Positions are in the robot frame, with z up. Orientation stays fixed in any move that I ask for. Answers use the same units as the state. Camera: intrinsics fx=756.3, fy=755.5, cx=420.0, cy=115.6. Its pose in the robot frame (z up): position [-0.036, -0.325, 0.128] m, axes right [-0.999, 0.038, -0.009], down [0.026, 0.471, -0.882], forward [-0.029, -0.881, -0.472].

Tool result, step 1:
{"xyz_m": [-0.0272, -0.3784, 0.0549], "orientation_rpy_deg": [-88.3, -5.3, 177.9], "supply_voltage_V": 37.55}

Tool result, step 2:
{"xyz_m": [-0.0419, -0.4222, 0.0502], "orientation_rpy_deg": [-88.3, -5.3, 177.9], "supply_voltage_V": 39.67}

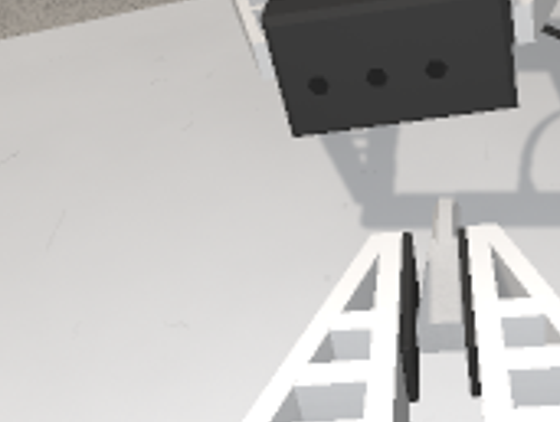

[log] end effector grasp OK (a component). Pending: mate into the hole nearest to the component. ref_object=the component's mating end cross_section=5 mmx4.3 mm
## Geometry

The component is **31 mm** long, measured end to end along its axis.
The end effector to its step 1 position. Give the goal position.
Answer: [-0.0272, -0.3784, 0.0549]

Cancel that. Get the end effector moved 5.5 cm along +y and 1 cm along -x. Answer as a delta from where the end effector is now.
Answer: [-0.0100, 0.0550, 0.0000]
